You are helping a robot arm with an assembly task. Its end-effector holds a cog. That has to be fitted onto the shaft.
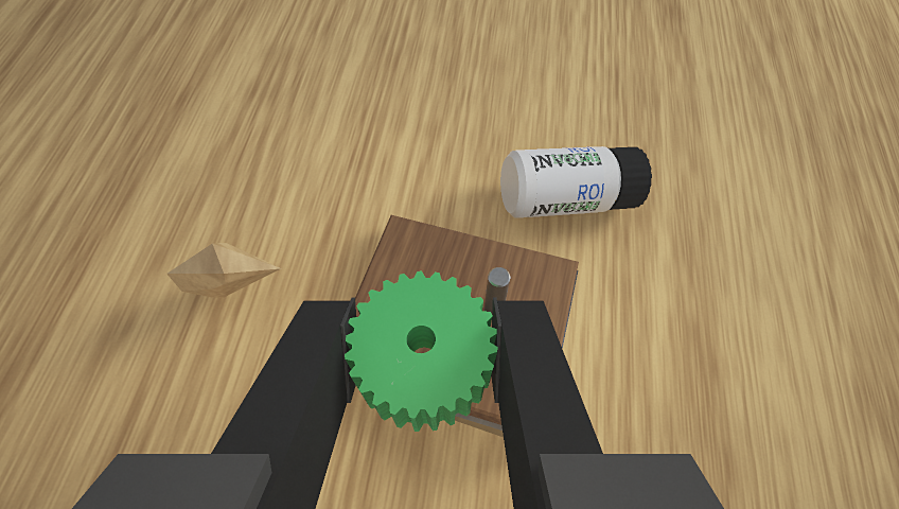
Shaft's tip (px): (499, 276)
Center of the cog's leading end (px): (424, 360)
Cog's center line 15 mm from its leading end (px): (421, 340)
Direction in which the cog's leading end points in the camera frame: [0.00, 0.49, 0.87]
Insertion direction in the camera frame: [0.01, 0.49, 0.87]
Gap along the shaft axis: 1.2 mm
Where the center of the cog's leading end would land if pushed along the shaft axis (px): (424, 361)
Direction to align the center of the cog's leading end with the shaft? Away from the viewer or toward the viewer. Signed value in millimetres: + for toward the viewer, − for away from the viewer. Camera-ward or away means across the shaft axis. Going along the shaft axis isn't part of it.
-25.4
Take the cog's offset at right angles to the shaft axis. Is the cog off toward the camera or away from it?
toward
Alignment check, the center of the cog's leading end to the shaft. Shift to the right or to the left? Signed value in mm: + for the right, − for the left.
+19.5
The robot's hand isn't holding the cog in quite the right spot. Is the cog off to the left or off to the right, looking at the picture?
It's off to the left.
